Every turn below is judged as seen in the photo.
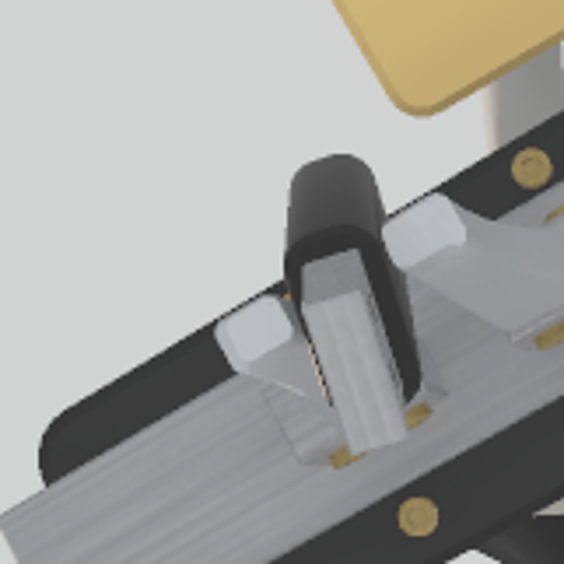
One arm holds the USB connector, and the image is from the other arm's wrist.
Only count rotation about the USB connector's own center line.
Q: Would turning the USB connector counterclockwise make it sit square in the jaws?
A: yes
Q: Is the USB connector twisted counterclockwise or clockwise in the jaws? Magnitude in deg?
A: clockwise, 14.2 degrees
